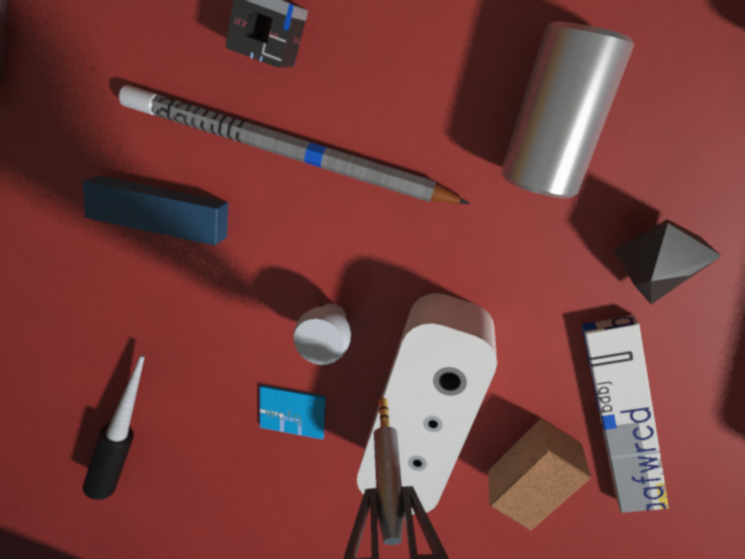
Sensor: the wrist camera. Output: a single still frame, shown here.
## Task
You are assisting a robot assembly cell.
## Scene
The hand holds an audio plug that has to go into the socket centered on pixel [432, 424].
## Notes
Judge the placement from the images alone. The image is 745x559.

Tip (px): (383, 399)
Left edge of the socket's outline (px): (427, 422)
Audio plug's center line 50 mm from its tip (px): (392, 538)
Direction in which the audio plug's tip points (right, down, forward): [-0.04, -0.68, 0.73]
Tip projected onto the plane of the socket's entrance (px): (387, 384)
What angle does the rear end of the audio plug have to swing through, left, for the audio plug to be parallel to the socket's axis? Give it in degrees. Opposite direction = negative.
14
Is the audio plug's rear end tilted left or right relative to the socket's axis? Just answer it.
Right
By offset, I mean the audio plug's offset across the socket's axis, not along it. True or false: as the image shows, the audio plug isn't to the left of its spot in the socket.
False
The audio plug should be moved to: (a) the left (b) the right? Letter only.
b
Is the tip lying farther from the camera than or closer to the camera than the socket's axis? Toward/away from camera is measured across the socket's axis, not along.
Closer
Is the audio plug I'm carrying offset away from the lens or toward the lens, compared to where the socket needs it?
It's offset toward the lens.
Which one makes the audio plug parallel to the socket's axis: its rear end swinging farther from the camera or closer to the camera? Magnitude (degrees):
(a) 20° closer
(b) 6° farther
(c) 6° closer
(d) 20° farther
a
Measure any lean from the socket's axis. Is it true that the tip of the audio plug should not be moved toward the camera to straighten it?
Yes
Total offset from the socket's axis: 0.025 m
